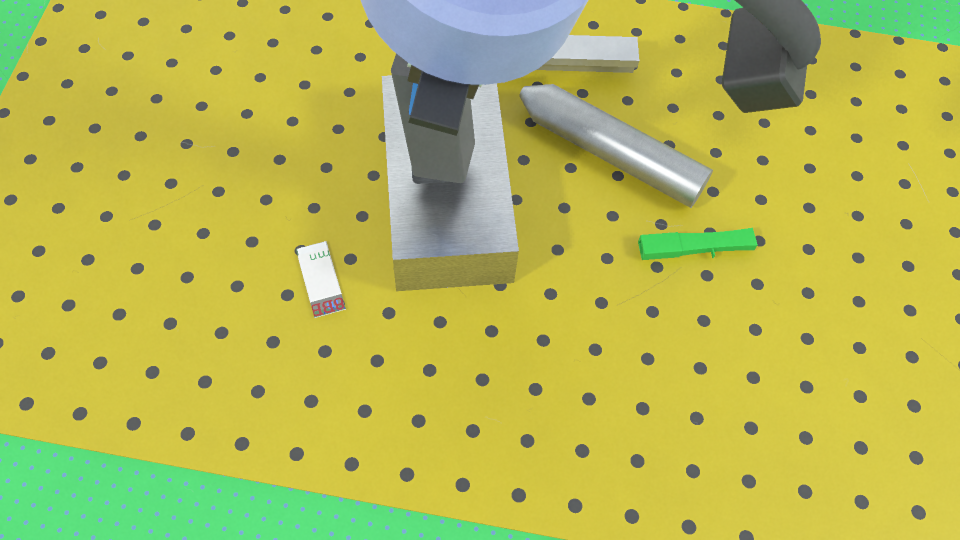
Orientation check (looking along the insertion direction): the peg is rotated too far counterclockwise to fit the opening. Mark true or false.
False

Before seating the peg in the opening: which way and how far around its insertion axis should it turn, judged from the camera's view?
counterclockwise 18°

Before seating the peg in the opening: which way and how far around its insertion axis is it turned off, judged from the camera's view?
clockwise 18°

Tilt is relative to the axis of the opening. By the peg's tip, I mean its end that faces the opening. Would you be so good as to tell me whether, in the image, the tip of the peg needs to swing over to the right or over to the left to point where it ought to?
It needs to swing 5° over to the left.

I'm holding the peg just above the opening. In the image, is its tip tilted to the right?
Yes

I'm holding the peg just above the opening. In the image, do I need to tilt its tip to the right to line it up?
No

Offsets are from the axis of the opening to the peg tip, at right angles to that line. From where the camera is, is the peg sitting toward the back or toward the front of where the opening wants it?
front

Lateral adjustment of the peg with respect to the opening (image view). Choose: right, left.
Left
